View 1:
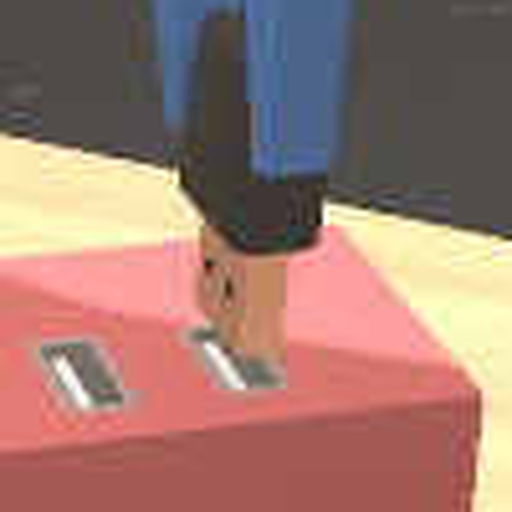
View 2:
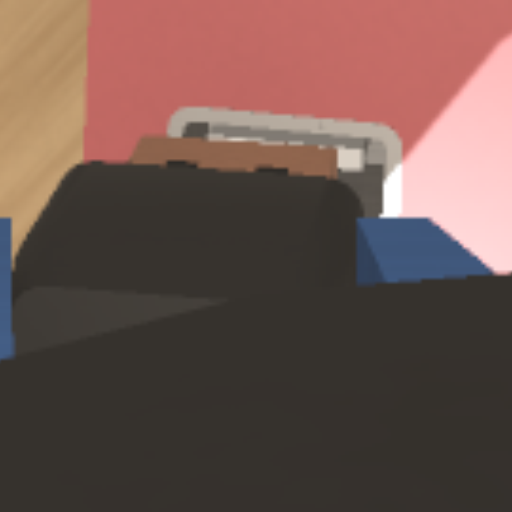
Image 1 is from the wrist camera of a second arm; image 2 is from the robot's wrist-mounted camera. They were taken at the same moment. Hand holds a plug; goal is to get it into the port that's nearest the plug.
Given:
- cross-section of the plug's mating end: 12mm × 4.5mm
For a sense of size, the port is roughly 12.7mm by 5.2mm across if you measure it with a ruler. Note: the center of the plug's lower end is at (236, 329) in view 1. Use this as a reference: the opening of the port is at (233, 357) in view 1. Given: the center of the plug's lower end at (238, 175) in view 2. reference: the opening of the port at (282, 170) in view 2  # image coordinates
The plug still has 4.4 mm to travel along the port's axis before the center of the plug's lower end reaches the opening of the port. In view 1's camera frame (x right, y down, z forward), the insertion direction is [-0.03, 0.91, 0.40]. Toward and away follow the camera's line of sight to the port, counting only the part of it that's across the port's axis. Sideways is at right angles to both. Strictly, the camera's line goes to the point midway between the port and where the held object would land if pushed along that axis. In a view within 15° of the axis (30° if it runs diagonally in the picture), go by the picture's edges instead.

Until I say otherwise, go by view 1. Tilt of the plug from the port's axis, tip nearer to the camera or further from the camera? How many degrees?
nearer, 1°
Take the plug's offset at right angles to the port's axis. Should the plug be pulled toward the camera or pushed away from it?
pushed
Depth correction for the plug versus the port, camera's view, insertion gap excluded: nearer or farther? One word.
farther
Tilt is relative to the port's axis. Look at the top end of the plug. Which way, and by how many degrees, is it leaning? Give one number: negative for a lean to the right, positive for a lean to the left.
-2°
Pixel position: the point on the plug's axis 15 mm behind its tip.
(249, 188)
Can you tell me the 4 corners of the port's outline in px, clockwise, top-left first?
(187, 330), (236, 325), (280, 385), (230, 391)
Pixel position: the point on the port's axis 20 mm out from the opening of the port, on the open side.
(245, 172)
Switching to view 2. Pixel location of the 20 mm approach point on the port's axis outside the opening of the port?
(241, 275)
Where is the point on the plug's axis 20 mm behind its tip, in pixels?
(188, 294)
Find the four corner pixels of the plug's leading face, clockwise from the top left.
(140, 133), (338, 146), (336, 218), (140, 204)
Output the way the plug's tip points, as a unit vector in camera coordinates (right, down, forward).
[0.22, -0.15, 0.96]
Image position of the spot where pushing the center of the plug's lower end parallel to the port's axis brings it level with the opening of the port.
(247, 155)
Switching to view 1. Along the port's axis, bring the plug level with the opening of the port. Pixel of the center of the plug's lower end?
(233, 368)
